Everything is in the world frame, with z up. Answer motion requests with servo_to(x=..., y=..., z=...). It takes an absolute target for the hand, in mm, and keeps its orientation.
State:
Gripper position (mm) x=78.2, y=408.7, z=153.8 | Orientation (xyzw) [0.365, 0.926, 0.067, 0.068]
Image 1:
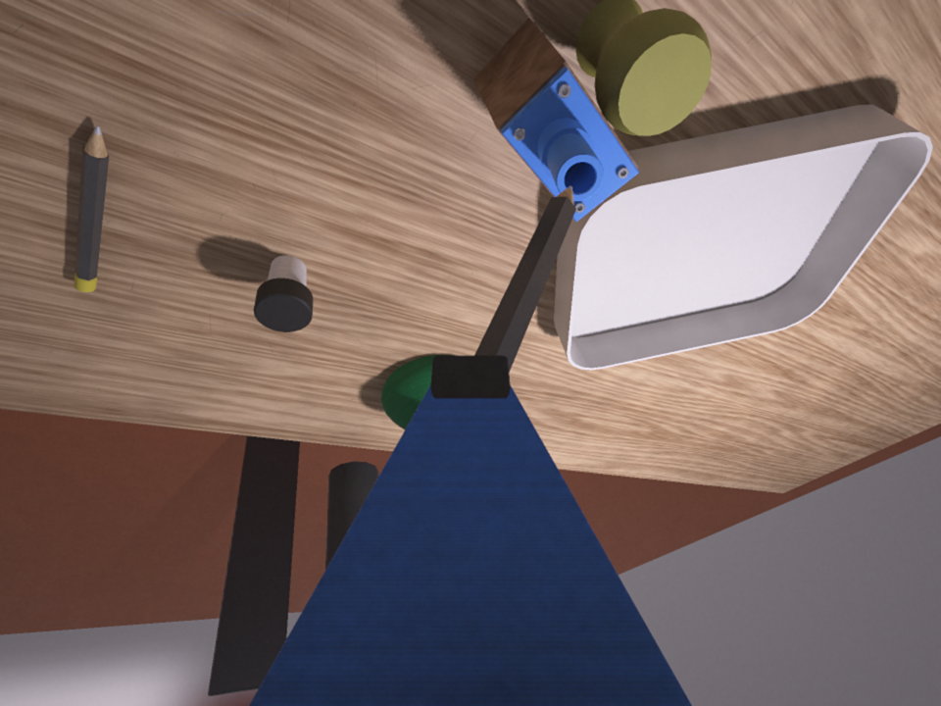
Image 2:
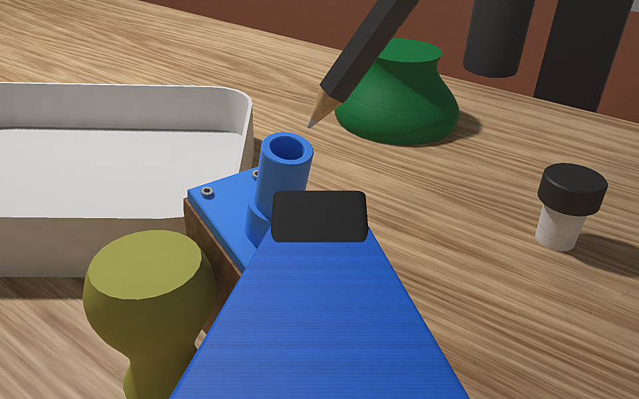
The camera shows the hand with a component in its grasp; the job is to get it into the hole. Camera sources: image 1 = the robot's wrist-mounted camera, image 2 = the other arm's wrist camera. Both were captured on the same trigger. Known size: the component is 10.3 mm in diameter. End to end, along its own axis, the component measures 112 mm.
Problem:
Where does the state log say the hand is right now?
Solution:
x=78.2, y=408.7, z=153.8
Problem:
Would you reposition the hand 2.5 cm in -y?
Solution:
servo_to(x=78.2, y=383.7, z=153.8)
